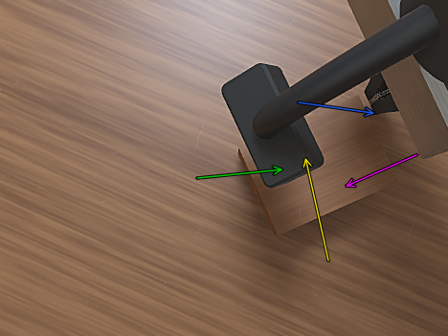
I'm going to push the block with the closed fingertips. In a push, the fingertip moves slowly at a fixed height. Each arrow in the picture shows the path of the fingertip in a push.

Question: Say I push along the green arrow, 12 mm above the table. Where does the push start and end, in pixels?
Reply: From [197, 178] to [281, 169]

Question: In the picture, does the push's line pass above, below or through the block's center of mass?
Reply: Through it

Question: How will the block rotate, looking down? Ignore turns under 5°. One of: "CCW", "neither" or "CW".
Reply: neither
